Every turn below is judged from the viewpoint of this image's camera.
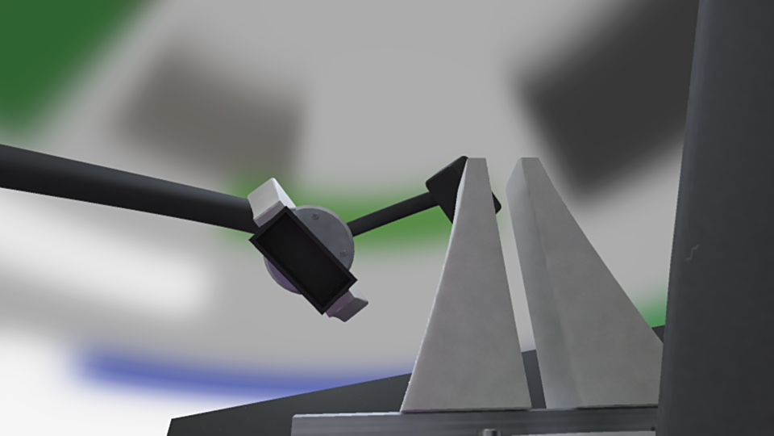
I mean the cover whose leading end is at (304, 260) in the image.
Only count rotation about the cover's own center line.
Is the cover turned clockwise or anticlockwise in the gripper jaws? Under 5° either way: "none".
Anticlockwise
